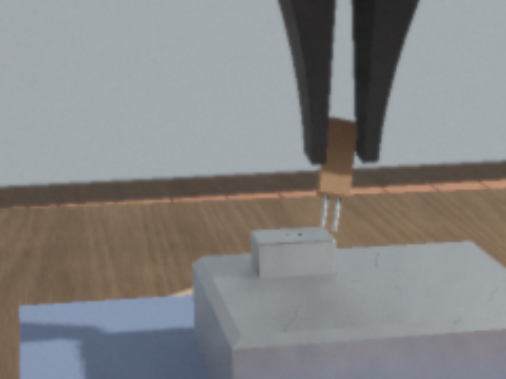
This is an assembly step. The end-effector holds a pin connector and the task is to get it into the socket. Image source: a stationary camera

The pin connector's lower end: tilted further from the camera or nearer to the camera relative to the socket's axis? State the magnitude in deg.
nearer, 28 deg

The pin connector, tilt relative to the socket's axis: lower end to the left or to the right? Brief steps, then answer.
Lower end at [328, 229]
20 mm back along its center line: [340, 134]
If it were straight, that would be at [327, 129]
The difference has a component of 14.2 px to the right
At about 5.07 px/mm, that's 14.2 / 5.07 = 2.8 mm
Its tail end leans asin(2.8 / 20) = 8° that way, so its lower end points to the left
So: left
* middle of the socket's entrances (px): [292, 234]
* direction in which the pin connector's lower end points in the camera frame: [-0.09, 0.95, -0.29]

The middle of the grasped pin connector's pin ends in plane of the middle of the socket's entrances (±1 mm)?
yes
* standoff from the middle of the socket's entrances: 0.7 mm
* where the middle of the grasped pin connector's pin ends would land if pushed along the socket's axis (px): [328, 232]
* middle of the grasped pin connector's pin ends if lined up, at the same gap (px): [292, 231]
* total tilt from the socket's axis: 29 deg
